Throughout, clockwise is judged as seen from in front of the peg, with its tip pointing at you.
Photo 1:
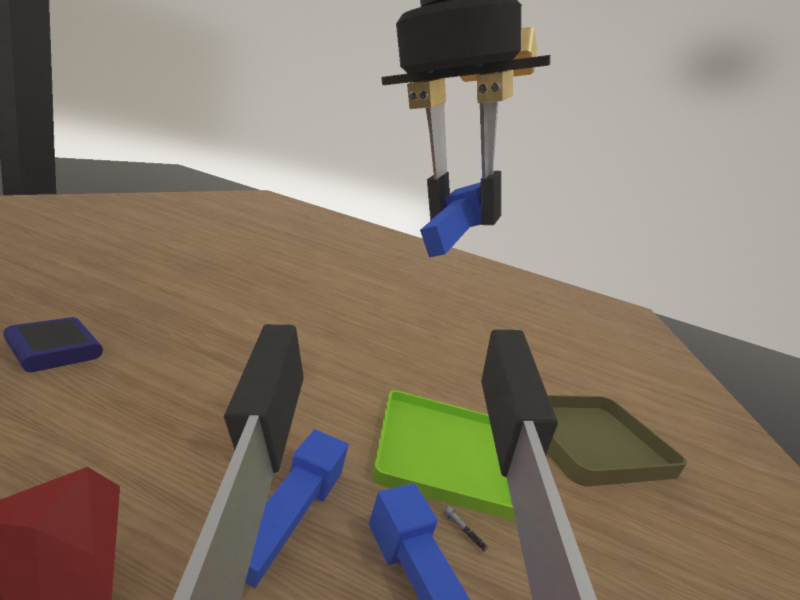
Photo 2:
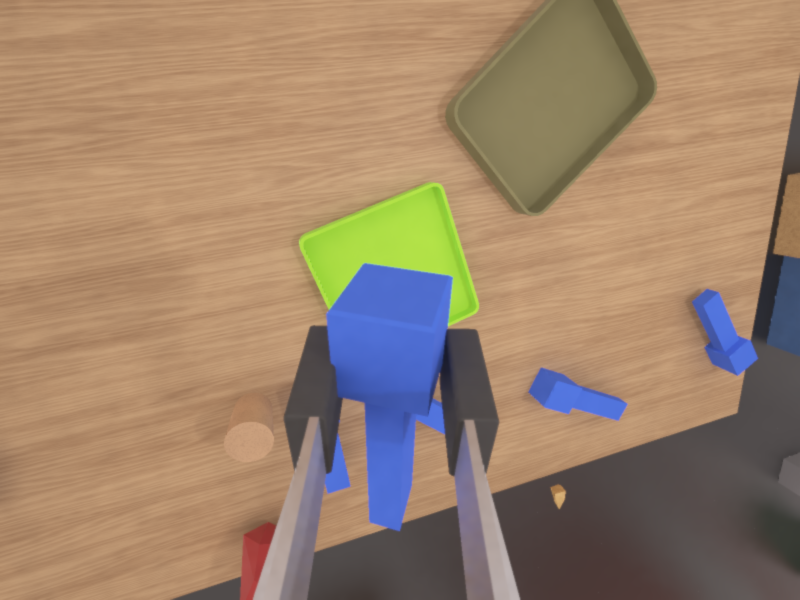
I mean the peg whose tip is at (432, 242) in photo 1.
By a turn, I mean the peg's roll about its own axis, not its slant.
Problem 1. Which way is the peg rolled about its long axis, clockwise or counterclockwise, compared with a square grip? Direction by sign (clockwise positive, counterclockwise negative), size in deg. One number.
-15

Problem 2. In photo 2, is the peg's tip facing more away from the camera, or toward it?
Away

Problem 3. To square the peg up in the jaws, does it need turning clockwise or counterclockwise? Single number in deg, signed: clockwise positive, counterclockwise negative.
+15
